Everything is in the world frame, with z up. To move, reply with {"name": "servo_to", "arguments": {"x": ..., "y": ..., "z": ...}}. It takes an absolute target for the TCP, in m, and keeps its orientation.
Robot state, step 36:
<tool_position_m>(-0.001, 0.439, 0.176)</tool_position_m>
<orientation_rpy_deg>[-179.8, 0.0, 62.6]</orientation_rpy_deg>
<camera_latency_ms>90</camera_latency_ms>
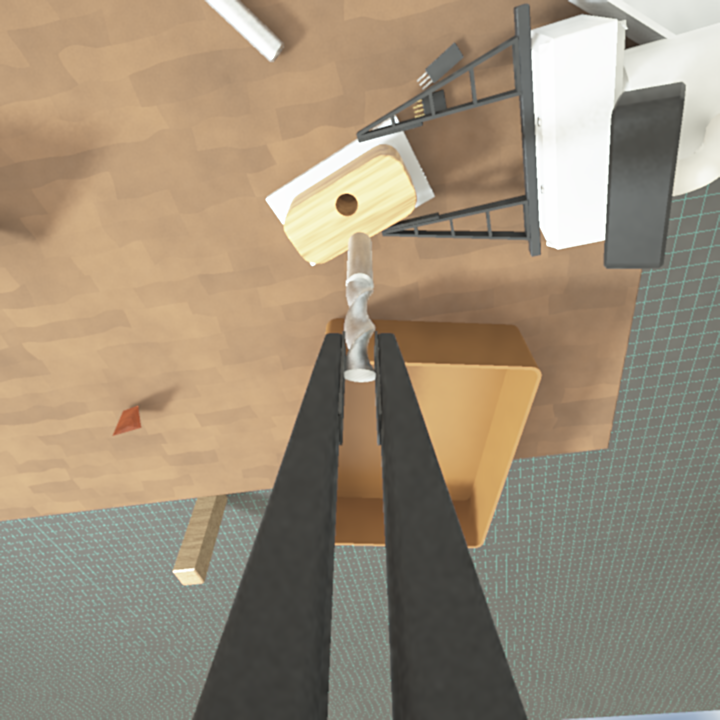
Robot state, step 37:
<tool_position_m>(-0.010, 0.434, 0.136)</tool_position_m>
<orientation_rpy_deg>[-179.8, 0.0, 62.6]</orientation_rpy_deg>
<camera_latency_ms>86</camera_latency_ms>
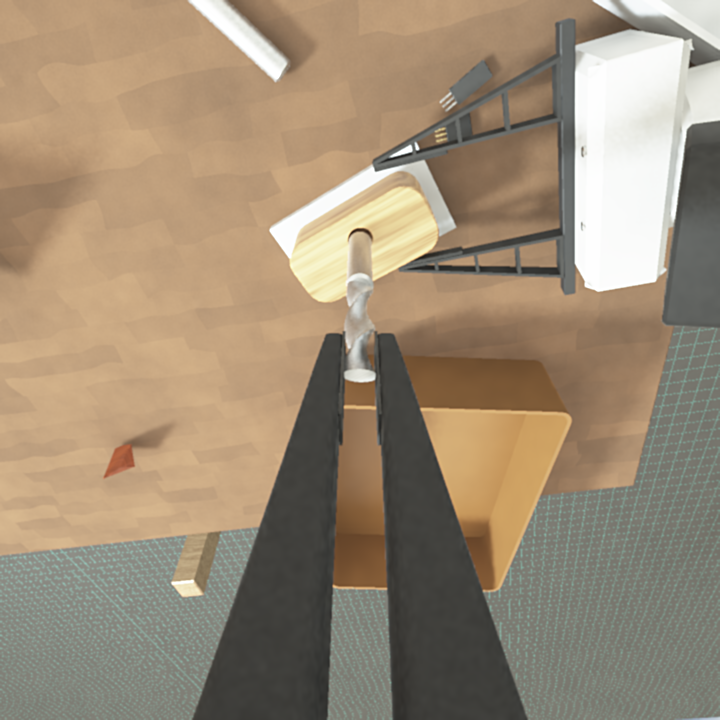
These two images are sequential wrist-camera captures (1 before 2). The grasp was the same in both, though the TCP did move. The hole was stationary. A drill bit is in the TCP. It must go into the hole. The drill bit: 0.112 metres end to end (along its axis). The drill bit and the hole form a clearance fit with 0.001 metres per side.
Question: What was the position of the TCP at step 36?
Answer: (-0.001, 0.439, 0.176)

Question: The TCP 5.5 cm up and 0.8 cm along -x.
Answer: {"name": "servo_to", "arguments": {"x": -0.018, "y": 0.434, "z": 0.191}}
